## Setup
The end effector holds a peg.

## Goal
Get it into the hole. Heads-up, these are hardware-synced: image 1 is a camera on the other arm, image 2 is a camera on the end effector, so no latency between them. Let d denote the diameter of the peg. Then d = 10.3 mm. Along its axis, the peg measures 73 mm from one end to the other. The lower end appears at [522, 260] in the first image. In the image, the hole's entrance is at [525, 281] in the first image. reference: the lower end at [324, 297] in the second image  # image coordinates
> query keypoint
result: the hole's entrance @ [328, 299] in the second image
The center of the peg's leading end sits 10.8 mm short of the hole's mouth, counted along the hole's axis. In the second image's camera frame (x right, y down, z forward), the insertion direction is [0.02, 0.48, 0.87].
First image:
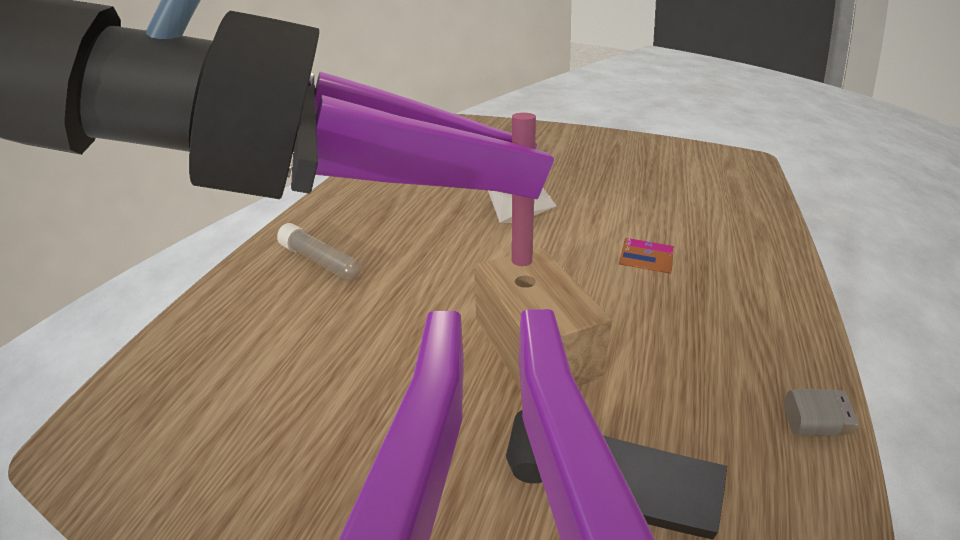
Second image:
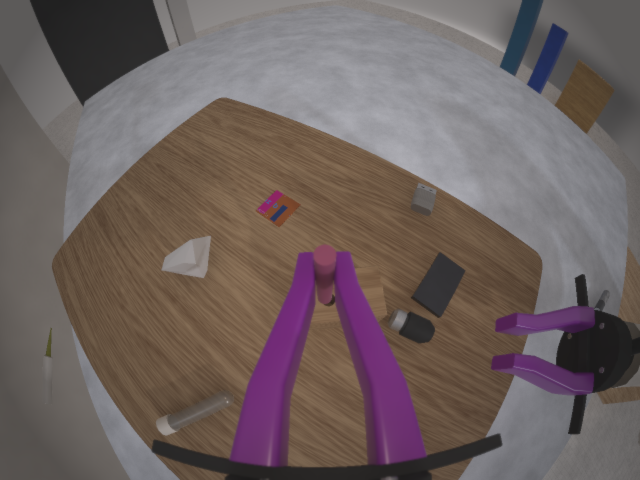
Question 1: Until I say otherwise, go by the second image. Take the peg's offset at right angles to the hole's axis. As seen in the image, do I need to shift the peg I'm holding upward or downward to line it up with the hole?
upward
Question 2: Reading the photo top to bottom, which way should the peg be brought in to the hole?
Toward the top
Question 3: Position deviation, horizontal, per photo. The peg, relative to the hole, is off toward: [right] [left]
Left
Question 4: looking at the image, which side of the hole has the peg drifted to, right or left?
left
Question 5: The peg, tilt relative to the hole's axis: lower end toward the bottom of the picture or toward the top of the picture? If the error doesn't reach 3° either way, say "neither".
neither
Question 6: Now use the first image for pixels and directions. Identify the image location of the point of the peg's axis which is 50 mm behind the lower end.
[523, 166]
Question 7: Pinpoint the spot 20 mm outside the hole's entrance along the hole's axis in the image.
[526, 247]
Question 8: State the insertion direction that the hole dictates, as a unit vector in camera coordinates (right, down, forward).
[0.03, 0.83, 0.56]
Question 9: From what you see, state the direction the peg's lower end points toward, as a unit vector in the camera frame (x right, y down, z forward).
[0.03, 0.83, 0.56]
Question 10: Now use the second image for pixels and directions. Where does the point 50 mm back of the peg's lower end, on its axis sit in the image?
[324, 272]
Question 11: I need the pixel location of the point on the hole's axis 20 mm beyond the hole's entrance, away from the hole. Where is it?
[328, 292]
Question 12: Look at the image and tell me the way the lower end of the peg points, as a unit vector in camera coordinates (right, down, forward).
[0.02, 0.48, 0.87]
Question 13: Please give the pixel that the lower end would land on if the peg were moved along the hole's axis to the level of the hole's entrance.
[324, 300]
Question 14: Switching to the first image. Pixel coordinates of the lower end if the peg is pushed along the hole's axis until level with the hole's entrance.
[521, 278]
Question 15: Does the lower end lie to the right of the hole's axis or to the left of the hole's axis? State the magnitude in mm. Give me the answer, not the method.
Left, 1.8 mm
